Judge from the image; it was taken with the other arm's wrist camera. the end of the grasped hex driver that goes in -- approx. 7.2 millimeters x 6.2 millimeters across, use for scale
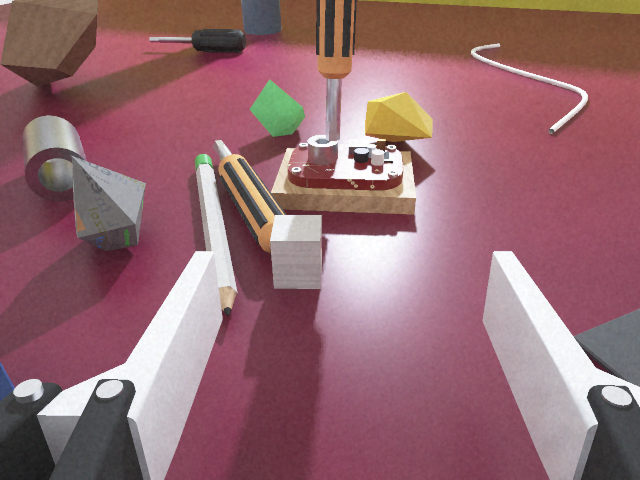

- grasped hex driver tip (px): (332, 139)
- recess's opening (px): (322, 140)
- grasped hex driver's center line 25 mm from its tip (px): (334, 88)
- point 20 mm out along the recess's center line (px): (322, 101)
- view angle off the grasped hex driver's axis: 73 deg
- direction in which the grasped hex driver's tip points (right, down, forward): [-0.02, 0.88, 0.47]
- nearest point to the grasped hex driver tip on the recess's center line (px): (322, 136)
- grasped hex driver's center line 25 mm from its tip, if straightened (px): (332, 89)
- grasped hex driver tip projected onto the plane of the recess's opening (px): (332, 144)
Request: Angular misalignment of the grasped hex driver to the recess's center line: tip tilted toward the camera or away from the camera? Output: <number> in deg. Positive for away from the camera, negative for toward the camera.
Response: -6
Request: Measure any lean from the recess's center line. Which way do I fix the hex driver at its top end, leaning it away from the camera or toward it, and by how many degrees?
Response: Toward the camera, 6°
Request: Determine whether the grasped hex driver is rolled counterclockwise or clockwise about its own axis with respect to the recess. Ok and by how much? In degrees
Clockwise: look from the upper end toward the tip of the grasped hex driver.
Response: Unclear from this view: probably between 12 deg clockwise and 21 deg counterclockwise. I'd look again from closer, or from another side.
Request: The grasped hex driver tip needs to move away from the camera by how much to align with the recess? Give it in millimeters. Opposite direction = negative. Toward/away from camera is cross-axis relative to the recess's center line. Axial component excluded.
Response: +4.9
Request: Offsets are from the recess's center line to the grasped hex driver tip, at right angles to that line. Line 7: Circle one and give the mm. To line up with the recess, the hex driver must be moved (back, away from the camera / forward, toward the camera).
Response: Back, away from the camera, 4.9 mm
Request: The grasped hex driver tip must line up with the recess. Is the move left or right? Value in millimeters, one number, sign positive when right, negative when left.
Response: -4.9
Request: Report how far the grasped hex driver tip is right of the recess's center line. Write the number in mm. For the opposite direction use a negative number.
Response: +4.9
